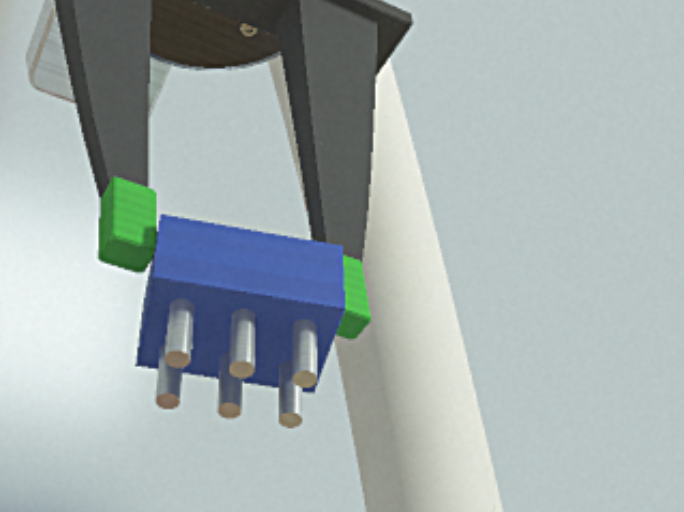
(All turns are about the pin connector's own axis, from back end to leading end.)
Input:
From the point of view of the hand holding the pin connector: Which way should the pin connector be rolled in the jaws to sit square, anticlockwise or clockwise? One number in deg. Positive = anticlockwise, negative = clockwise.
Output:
16
